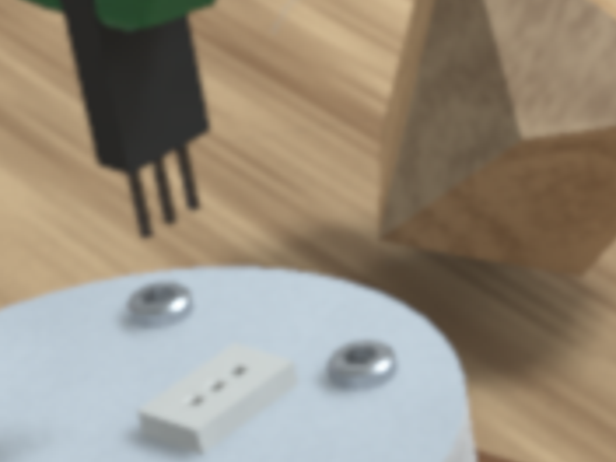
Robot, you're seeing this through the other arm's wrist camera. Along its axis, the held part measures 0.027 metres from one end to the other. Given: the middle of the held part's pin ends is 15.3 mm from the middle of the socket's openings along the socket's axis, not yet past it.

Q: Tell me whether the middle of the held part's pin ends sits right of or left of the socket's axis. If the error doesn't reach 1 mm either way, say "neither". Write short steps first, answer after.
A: Tip at x=170, y=222, socket at x=216, y=385
Gap along the axis ≈ 15.3 mm
Pushed straight in, it lands at x=208, y=390
Its miss has a component of 8.7 px left
Scale that way ≈ 12.51 px/mm
Offset = 8.7 / 12.51 = 0.7 mm
Final answer: neither
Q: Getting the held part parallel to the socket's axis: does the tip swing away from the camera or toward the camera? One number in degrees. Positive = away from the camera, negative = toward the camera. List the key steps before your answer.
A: Tip at x=170, y=222
10 mm back along its center line: x=145, y=103
If it were straight, that would be at x=144, y=103
The difference has a component of 0.3 px away from the camera
At about 5.4 px/mm, that's 0.3 / 5.4 = 0.1 mm
Its back end leans asin(0.1 / 10) = 1° that way, so its tip points toward the camera
Final answer: 1
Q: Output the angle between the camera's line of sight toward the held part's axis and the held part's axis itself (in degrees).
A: 64°
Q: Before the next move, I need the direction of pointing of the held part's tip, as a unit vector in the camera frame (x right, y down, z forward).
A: [0.08, 0.82, 0.57]
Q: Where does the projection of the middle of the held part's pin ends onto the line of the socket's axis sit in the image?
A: x=178, y=217
